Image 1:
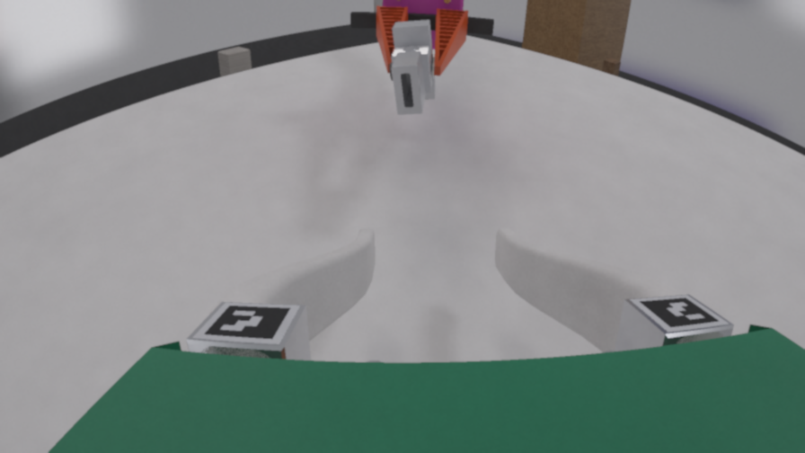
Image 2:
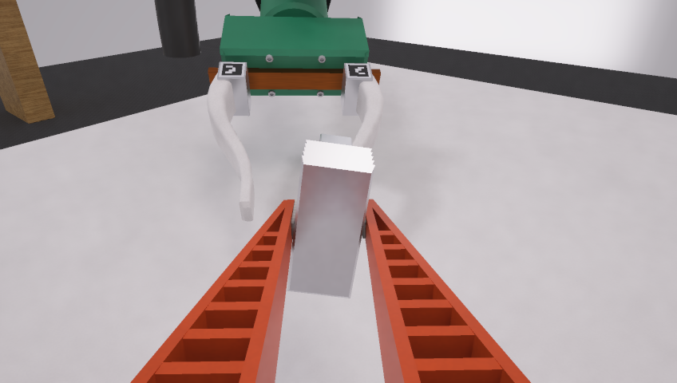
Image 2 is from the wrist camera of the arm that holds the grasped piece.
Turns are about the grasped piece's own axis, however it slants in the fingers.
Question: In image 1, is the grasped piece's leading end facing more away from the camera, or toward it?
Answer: toward
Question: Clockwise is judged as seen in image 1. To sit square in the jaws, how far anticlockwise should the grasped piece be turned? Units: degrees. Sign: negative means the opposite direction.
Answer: -8
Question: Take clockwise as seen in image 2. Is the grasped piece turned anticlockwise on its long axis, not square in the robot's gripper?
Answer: no
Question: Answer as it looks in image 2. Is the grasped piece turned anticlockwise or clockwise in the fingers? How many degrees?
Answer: 8° clockwise
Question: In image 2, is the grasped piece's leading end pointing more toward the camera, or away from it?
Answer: away
